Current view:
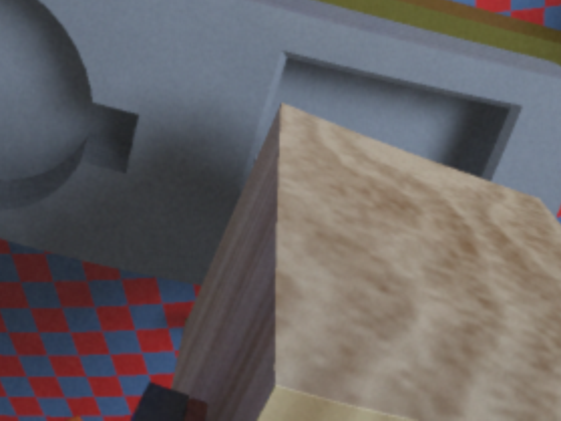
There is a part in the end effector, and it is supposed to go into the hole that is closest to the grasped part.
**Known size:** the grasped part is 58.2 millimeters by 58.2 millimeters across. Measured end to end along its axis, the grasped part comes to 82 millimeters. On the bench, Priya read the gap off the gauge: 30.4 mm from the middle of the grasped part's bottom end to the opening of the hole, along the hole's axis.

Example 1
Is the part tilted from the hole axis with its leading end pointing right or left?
right

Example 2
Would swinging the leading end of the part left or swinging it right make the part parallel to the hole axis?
left

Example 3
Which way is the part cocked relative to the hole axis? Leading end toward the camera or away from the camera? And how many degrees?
away, 10 degrees

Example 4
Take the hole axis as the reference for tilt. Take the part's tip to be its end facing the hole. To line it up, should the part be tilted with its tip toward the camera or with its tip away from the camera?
Tilt it 10° with its tip toward the camera.

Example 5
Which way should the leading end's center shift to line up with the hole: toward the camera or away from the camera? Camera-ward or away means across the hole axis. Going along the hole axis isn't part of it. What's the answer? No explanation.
away

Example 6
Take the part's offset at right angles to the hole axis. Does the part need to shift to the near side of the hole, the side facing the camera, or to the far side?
far

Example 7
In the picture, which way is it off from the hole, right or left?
left

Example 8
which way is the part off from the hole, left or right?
left

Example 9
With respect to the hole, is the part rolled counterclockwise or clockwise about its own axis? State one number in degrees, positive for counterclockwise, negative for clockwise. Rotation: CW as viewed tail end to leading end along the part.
-7
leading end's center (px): (358, 272)
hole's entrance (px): (368, 194)
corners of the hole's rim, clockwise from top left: (287, 60), (513, 111), (433, 294), (224, 267)
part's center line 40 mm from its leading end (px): (383, 392)
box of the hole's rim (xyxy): [224, 60, 513, 294]
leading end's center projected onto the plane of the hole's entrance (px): (331, 197)
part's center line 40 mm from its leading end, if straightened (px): (412, 411)
